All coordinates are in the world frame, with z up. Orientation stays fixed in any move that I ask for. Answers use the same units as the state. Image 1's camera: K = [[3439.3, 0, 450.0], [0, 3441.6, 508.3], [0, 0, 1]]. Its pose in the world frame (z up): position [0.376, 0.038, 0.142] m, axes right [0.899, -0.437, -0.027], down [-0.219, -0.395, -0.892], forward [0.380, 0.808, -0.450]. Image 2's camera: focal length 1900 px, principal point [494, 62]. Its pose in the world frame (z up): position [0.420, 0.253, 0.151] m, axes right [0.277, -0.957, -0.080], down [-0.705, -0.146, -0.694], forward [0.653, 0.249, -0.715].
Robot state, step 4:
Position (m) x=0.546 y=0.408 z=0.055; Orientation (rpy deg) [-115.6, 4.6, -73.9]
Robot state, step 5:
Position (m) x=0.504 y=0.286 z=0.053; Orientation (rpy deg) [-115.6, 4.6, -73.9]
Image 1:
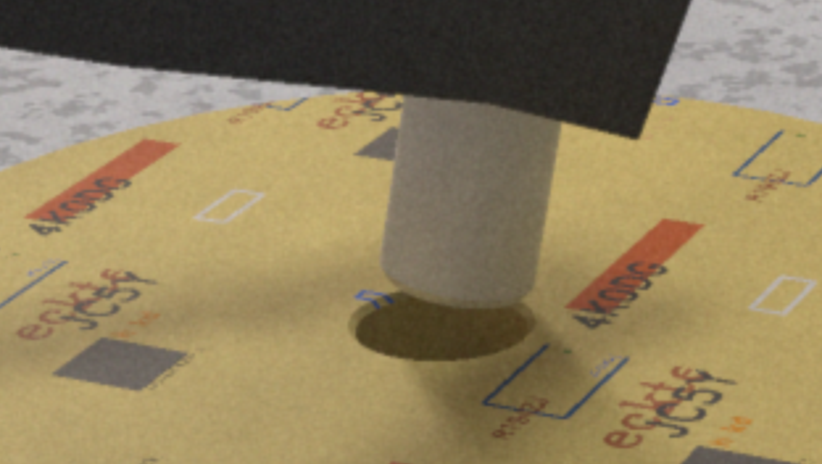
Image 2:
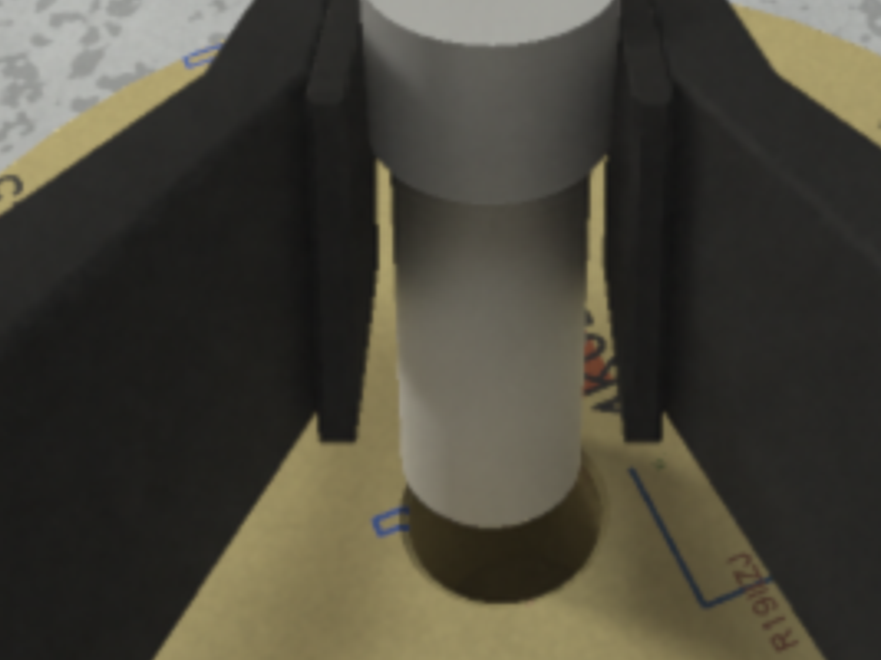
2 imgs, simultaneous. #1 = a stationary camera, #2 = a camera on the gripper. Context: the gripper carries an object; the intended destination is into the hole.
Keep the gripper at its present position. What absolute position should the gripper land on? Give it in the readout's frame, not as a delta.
x=0.504 y=0.286 z=0.053
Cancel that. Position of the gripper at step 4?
x=0.546 y=0.408 z=0.055
